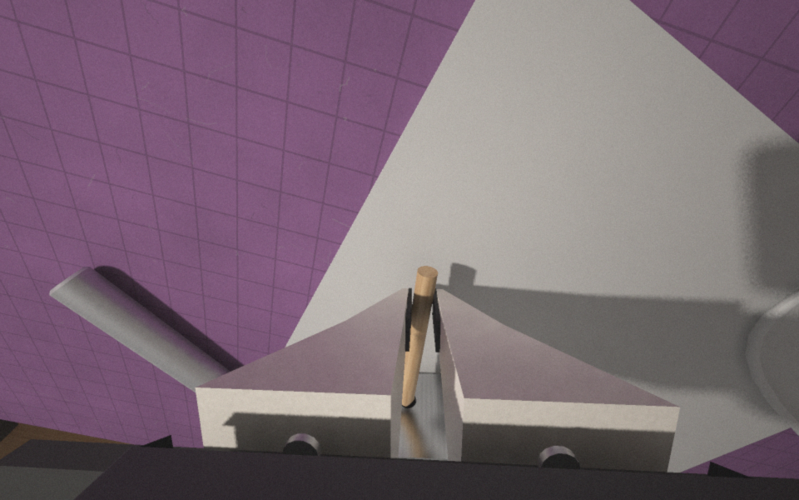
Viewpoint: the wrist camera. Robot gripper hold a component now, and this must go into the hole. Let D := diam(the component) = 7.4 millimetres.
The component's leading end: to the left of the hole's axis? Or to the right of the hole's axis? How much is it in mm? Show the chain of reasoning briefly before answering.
Tip at (405, 402), hole at (408, 400)
Gap along the axis ≈ 4.0 mm
Pushed straight in, it lands at (405, 407)
Its miss has a component of 2.8 px to the left
Scale that way ≈ 2.09 px/mm
Offset = 2.8 / 2.09 = 1.3 mm
Answer: Left, 1.3 mm

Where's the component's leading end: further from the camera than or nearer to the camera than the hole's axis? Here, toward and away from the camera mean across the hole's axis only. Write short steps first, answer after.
Tip at (405, 402), hole at (408, 400)
Gap along the axis ≈ 4.0 mm
Pushed straight in, it lands at (405, 407)
Its miss has a component of 6.2 px nearer to the camera
Scale that way ≈ 1.97 px/mm
Offset = 6.2 / 1.97 = 3.1 mm
Answer: Nearer

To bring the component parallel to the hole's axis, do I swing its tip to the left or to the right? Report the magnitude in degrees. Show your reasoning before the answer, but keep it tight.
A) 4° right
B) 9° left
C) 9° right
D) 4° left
Tip at (405, 402)
50 mm back along its center line: (419, 321)
If it were straight, that would be at (400, 326)
The difference has a component of 19.4 px to the right
At about 2.58 px/mm, that's 19.4 / 2.58 = 7.5 mm
Its tail end leans asin(7.5 / 50) = 9° that way, so its tip points to the left
Answer: C

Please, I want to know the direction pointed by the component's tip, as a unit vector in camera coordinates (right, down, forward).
[-0.10, 0.86, 0.50]
